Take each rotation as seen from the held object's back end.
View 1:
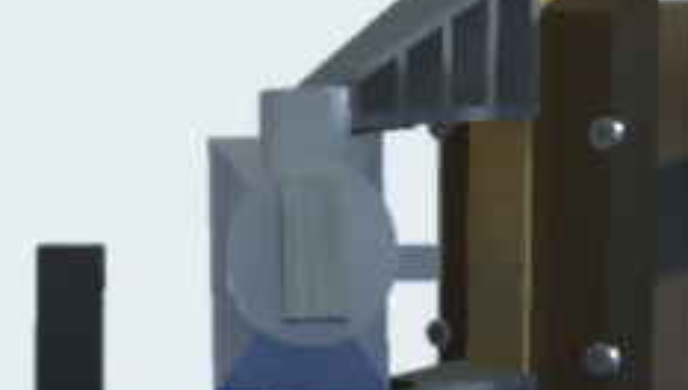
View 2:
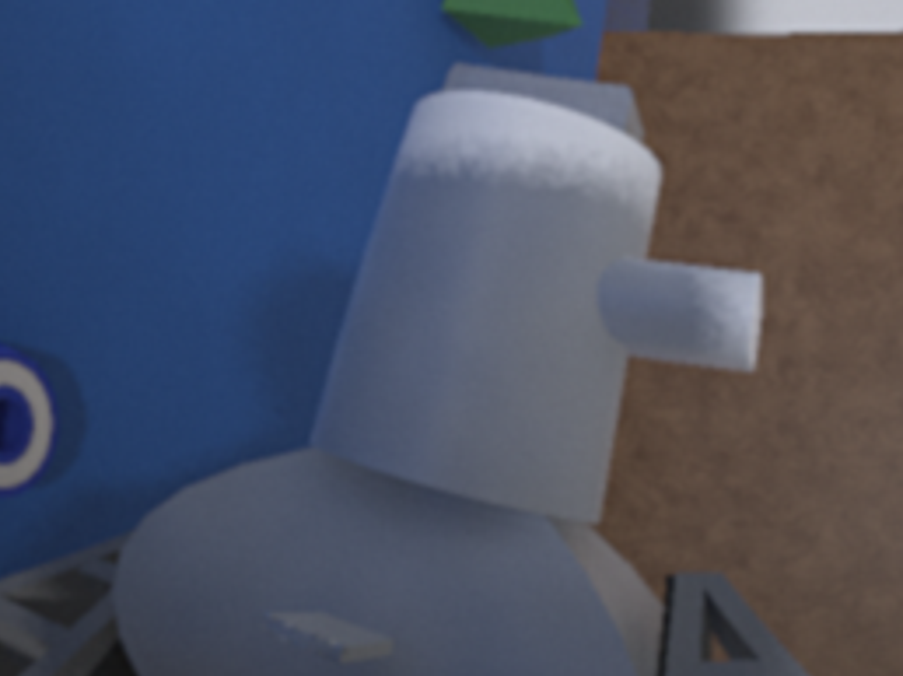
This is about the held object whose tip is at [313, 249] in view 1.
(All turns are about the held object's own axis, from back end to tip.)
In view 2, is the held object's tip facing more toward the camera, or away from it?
away
